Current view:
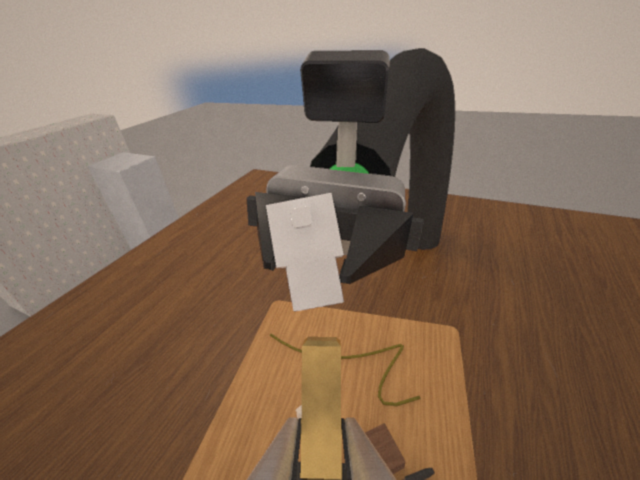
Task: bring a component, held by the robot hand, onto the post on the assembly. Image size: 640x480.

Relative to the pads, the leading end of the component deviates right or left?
right
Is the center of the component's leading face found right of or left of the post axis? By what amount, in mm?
left, 1.3 mm
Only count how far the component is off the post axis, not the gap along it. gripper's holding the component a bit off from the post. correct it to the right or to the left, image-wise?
to the right
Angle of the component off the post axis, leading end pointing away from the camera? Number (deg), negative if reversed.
-1
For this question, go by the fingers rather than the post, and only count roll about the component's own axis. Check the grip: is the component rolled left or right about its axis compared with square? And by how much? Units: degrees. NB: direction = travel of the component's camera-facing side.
right, 8°
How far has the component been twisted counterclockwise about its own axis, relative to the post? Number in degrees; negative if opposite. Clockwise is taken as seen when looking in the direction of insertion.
0
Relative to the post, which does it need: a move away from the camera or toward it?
away
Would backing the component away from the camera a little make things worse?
No
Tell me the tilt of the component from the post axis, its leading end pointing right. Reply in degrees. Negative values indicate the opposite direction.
11
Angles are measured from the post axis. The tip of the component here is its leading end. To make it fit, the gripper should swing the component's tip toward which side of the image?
Left
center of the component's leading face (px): x=319, y=305
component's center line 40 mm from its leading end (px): x=303, y=220
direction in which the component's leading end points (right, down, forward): [0.18, 0.98, -0.11]
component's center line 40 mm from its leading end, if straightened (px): x=319, y=218
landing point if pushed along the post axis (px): x=319, y=342
